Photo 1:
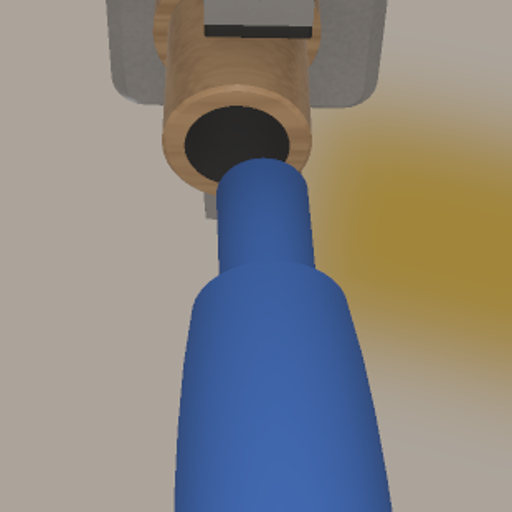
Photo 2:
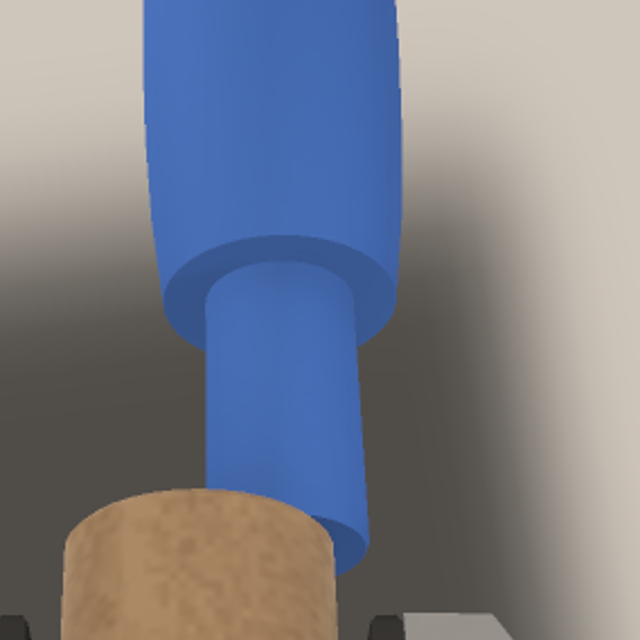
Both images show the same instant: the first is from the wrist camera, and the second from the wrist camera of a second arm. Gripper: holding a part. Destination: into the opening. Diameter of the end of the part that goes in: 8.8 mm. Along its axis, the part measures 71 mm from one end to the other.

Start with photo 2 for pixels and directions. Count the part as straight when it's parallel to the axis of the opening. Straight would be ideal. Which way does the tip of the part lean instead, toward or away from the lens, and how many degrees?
Toward the lens, 2°

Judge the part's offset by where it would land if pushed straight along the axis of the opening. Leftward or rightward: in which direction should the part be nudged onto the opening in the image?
Leftward

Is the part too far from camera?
Yes

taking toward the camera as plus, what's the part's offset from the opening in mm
-3 mm

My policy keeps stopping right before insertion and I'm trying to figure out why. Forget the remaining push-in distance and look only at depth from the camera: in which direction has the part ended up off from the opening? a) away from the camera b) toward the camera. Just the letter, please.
a
